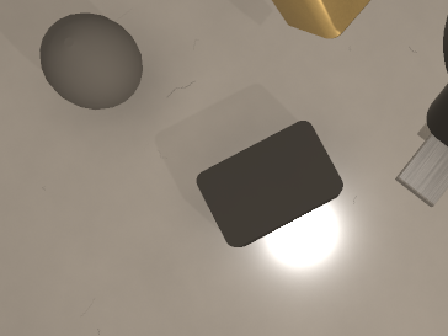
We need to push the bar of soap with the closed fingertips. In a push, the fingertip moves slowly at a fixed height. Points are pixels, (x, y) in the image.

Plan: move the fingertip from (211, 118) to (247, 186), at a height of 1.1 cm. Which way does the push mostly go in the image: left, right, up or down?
down

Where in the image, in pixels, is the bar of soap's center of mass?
(271, 185)

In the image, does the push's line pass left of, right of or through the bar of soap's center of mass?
Left of it

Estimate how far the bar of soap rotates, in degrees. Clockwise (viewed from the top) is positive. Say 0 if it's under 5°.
-27
